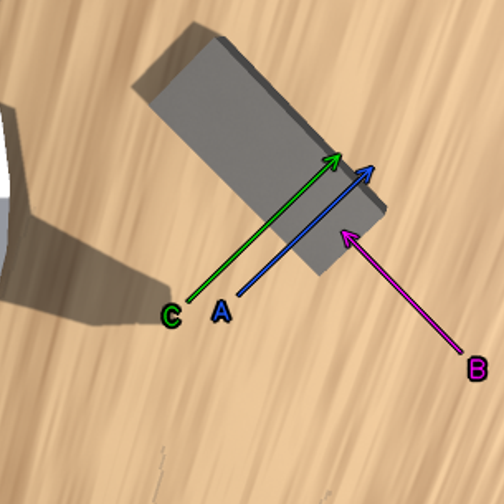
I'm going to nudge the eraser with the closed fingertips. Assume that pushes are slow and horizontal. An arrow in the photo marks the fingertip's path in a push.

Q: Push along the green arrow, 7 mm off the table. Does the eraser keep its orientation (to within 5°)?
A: No
